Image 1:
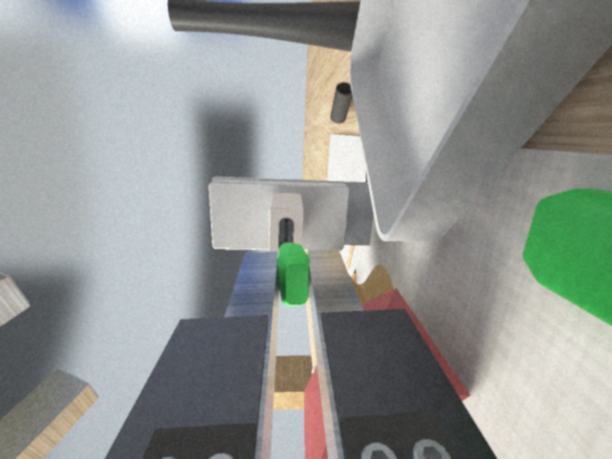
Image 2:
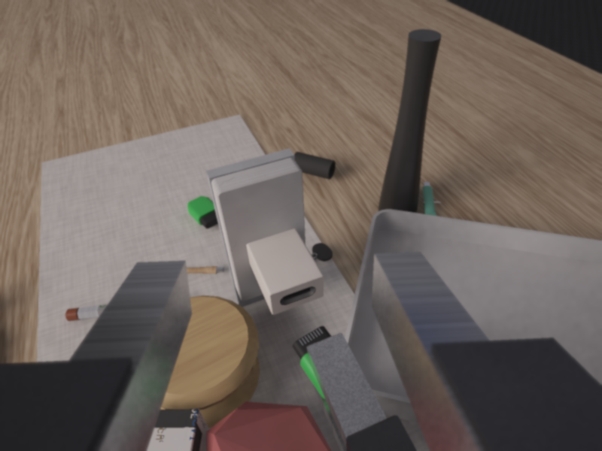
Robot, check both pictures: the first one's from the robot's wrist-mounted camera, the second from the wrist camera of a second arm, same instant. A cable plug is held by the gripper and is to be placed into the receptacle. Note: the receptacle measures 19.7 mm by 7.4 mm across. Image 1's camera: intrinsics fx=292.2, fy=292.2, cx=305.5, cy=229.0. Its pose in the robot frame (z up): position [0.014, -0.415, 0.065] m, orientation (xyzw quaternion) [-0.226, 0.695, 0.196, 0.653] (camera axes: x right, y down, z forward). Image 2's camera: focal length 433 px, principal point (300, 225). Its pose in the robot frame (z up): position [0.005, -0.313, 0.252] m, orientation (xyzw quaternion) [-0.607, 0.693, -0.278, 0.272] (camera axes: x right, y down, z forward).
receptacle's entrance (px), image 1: (286, 235)
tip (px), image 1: (288, 261)
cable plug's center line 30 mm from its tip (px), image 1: (295, 281)
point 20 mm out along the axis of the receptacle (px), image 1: (285, 249)
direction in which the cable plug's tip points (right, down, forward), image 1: [-0.15, -0.15, 0.98]
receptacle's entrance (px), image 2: (298, 295)
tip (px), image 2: (308, 336)
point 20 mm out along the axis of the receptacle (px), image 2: (313, 325)
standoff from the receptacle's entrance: 24 mm
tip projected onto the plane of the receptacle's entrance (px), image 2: (290, 300)
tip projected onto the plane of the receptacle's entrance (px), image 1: (288, 242)
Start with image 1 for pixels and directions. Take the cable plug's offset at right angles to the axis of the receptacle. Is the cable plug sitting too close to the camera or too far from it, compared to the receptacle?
Too far
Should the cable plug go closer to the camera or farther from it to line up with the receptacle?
Closer
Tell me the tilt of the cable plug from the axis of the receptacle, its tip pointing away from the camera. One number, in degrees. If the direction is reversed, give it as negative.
10
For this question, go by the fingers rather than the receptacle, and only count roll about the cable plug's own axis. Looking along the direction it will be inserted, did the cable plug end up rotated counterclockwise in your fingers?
No
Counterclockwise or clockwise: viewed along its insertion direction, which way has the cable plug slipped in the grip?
It has slipped clockwise in the grip.
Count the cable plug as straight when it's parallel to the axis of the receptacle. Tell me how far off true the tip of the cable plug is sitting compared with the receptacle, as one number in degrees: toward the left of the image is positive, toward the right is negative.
5°
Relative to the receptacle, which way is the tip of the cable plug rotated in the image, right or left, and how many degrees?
Left, 5 degrees
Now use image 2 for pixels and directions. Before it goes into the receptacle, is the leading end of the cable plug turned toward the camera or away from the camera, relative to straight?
toward
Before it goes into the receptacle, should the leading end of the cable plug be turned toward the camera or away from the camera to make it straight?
away
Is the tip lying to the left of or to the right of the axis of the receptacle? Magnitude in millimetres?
left, 5 mm
